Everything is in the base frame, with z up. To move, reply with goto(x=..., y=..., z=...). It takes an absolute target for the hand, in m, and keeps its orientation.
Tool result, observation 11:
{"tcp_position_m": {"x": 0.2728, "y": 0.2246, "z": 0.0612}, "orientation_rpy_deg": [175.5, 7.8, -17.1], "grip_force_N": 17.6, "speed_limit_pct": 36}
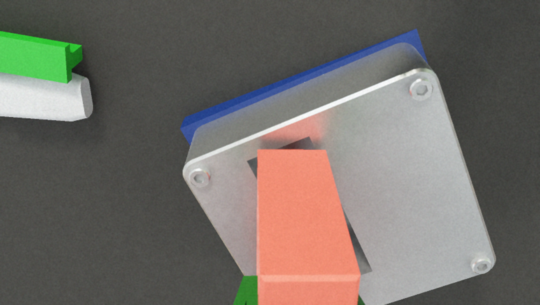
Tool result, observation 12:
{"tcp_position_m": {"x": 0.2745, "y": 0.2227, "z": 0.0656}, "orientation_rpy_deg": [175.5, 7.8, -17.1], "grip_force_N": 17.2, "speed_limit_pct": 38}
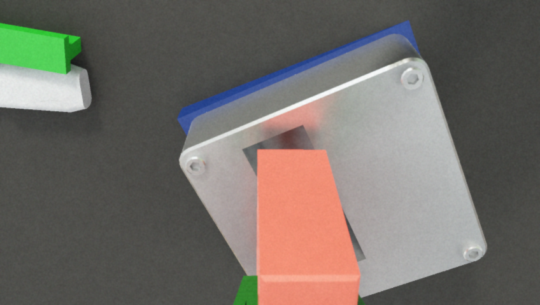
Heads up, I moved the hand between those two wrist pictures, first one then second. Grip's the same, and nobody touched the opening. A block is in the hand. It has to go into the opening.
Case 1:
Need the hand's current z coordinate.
0.0656 m
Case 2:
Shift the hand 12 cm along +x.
goto(x=0.3945, y=0.2227, z=0.0656)
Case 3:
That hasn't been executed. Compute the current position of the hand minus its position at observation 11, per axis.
{"x": 0.0017, "y": -0.0019, "z": 0.0044}
